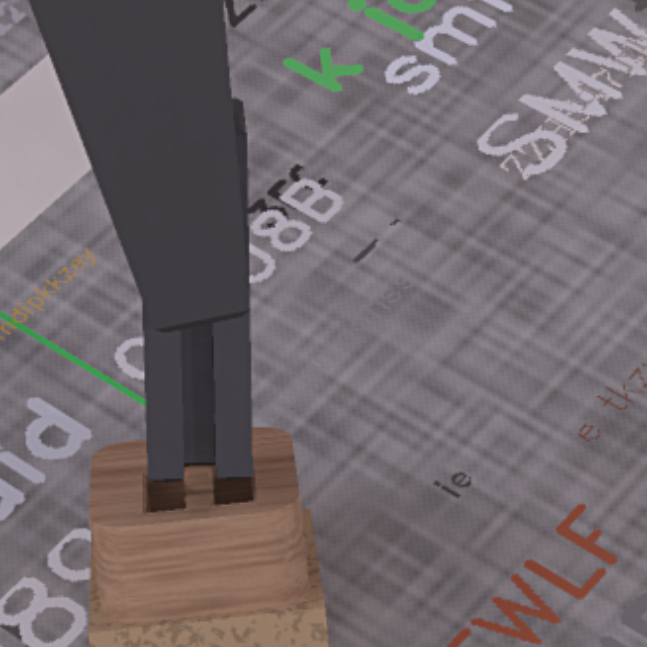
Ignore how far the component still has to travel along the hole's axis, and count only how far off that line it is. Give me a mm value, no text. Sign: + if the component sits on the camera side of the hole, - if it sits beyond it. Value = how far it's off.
3

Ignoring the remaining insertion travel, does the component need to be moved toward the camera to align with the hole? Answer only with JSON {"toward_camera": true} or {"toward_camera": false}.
{"toward_camera": false}

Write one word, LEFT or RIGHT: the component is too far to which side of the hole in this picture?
RIGHT

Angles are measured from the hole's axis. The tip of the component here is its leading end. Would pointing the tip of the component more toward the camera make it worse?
No

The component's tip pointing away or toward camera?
away

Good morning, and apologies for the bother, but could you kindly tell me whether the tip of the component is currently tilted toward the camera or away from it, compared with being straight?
Away

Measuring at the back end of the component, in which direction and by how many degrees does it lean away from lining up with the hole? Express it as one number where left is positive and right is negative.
-4.7°
